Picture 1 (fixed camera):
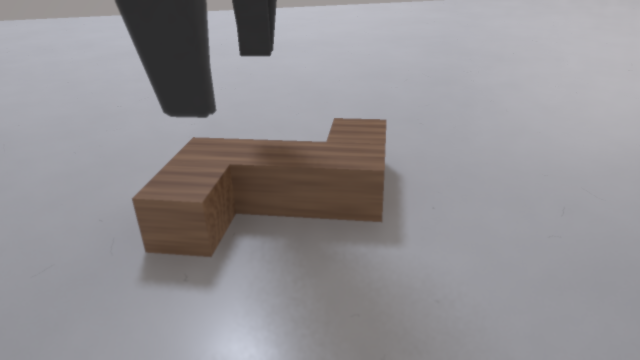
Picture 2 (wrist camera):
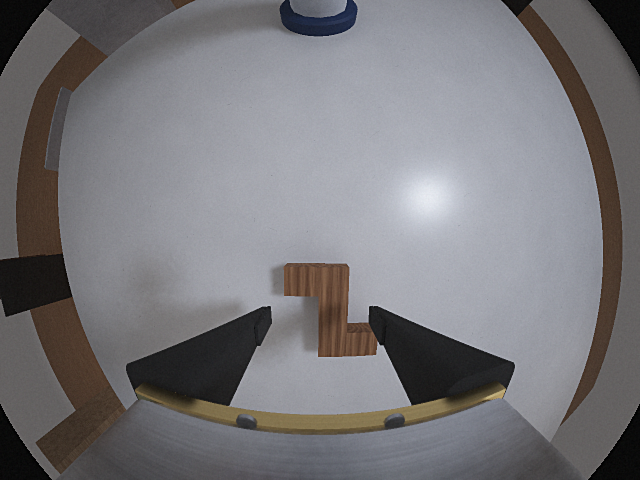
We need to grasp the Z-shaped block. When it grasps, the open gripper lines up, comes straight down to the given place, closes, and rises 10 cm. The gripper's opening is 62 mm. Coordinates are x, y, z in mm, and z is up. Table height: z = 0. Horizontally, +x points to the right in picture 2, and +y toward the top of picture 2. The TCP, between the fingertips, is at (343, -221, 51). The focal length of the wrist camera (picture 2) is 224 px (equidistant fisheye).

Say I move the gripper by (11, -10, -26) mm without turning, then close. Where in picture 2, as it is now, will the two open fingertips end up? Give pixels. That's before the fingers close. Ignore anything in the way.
(293, 314) and (374, 313)

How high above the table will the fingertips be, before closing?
25 mm

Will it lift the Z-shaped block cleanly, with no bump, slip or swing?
No.
